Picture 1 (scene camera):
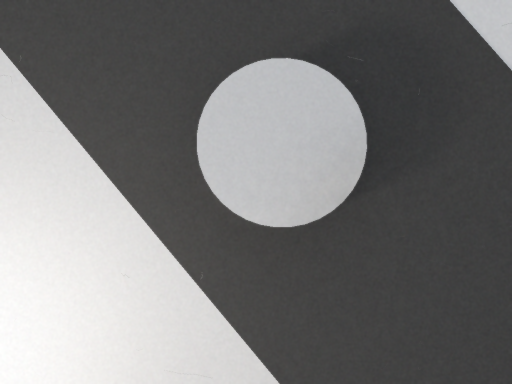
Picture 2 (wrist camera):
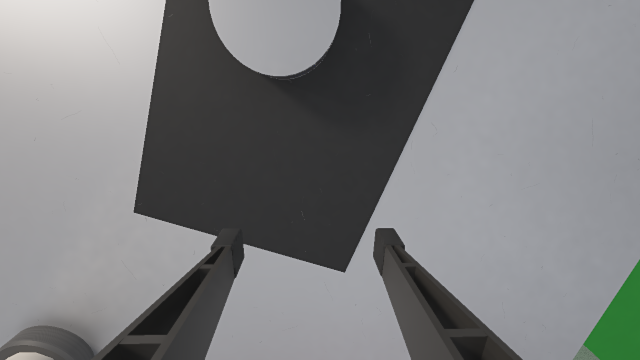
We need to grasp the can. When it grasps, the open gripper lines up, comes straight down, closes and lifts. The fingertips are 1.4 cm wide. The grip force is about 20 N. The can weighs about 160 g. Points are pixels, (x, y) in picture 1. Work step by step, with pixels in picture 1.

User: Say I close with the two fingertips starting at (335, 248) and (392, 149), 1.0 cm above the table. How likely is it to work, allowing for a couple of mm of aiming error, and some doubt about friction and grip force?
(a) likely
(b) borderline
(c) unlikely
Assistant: Way in: clear.
Between the pads: nothing. They close 0.5 cm to the side of it.
Answer: c
